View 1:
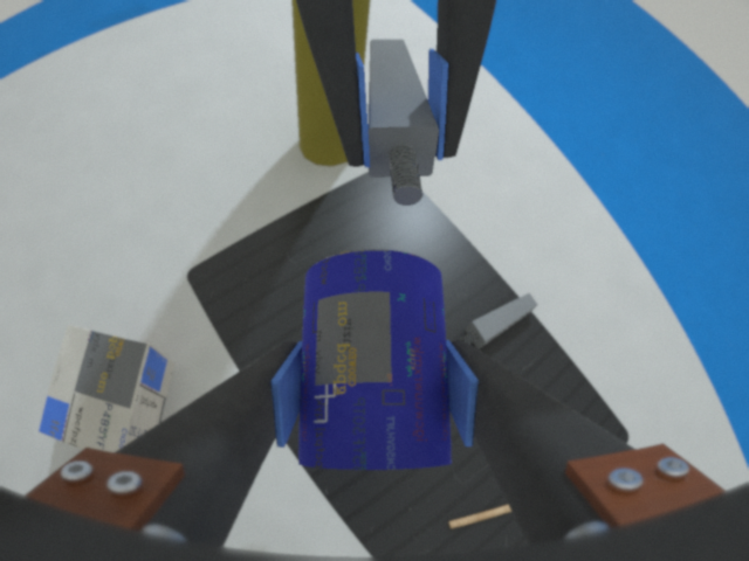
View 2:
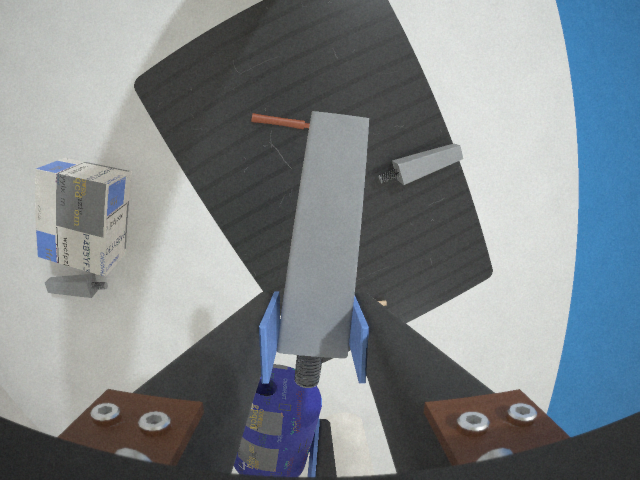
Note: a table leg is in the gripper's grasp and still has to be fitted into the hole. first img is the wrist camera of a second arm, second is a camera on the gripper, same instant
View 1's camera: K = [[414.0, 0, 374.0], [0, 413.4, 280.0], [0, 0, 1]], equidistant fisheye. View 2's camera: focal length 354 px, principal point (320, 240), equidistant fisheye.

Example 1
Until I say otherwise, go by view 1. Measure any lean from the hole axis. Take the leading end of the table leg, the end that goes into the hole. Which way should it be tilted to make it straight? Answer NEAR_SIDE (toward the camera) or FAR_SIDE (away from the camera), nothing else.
FAR_SIDE
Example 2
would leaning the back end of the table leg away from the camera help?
no
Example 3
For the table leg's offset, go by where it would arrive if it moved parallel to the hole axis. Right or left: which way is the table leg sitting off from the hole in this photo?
right
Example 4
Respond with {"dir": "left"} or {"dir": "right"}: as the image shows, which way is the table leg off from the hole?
{"dir": "right"}
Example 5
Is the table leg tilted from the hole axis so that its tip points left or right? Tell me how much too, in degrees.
3° right
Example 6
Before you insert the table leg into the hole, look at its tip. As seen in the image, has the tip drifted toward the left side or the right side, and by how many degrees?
The right side, 3 degrees
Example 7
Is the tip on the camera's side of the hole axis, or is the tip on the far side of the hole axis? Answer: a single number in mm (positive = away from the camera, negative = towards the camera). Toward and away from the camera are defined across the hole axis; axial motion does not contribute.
-15
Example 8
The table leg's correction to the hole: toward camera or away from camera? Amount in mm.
Away from camera, 15 mm.
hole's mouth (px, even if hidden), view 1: (357, 285)
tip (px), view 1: (408, 196)
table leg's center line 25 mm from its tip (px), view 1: (401, 146)
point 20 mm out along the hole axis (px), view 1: (358, 231)
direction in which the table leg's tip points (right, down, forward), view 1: [0.05, 0.86, -0.51]
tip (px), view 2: (306, 380)
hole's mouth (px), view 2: (265, 386)
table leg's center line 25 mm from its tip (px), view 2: (313, 327)
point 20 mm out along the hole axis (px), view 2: (268, 356)
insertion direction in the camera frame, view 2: [-0.16, 0.89, 0.42]
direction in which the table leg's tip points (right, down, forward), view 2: [-0.11, 0.95, 0.30]
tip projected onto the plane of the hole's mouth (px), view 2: (299, 415)
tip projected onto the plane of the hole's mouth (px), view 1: (411, 265)
